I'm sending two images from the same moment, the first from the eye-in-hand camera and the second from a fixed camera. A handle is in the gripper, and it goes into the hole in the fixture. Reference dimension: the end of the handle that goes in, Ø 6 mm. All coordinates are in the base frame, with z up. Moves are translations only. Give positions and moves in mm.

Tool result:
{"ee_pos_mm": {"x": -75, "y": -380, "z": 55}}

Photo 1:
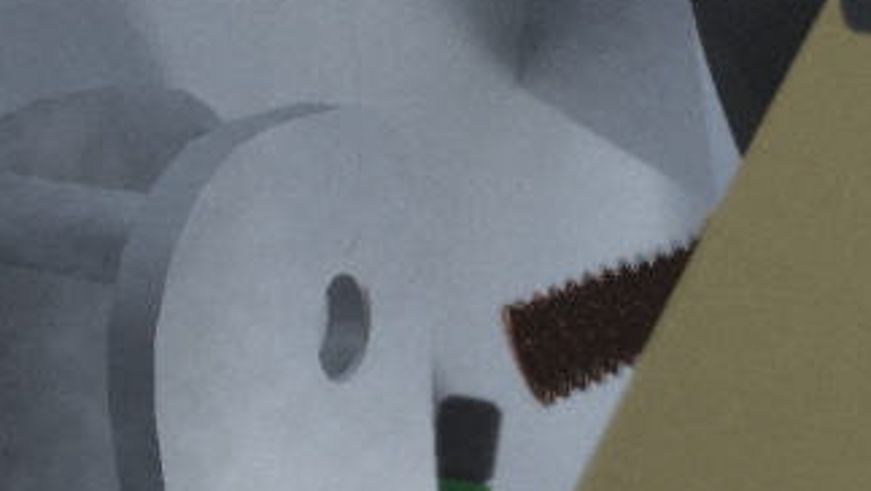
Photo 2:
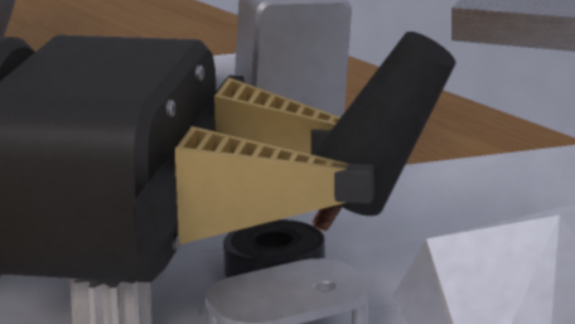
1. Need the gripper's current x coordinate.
-75 mm
